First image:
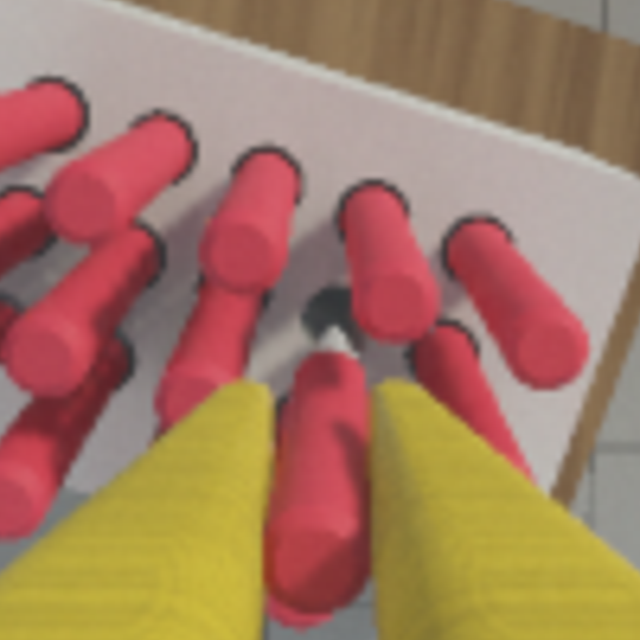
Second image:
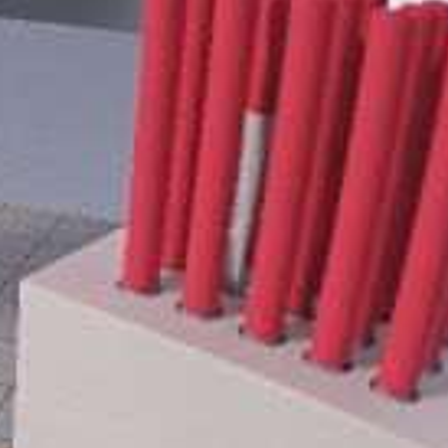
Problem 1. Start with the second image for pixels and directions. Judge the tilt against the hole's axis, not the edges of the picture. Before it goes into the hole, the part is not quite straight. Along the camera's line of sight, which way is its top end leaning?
Toward the camera
